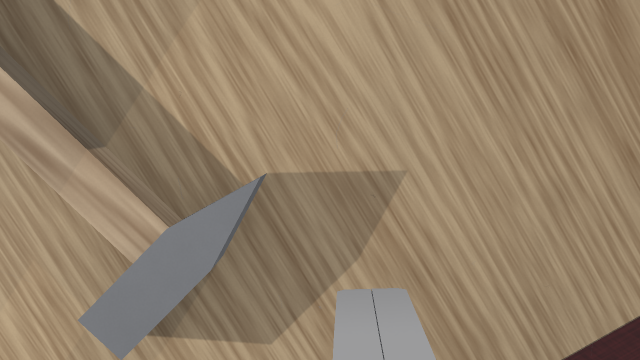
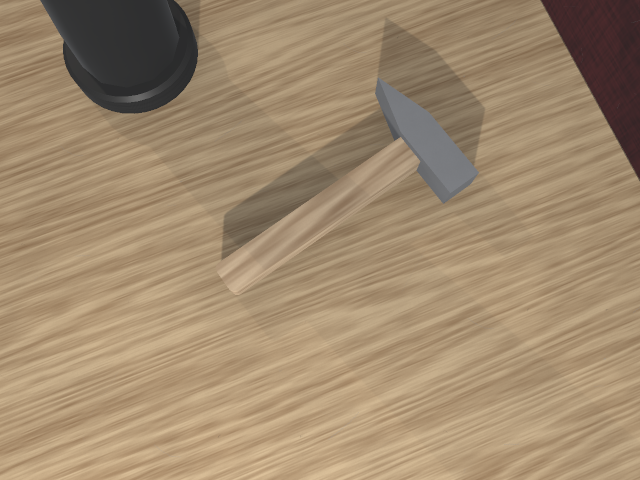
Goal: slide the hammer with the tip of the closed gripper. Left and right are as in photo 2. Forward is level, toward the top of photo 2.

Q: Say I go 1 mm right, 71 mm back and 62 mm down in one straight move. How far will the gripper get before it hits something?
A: All the way
